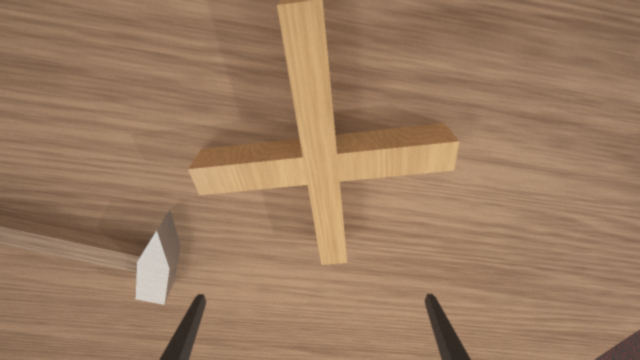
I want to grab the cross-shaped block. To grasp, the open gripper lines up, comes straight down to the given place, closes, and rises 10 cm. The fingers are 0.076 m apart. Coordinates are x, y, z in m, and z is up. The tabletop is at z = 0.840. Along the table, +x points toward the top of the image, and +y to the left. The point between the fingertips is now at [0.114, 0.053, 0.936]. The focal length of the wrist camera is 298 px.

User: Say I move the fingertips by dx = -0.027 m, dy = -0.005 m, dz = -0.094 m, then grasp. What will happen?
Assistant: It's held firmly, and lifts cleanly.

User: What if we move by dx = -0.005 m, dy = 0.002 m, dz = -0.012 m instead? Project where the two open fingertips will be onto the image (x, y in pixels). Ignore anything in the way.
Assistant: [212, 276] and [408, 276]

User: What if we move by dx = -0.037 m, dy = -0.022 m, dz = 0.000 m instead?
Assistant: [277, 349] and [459, 348]
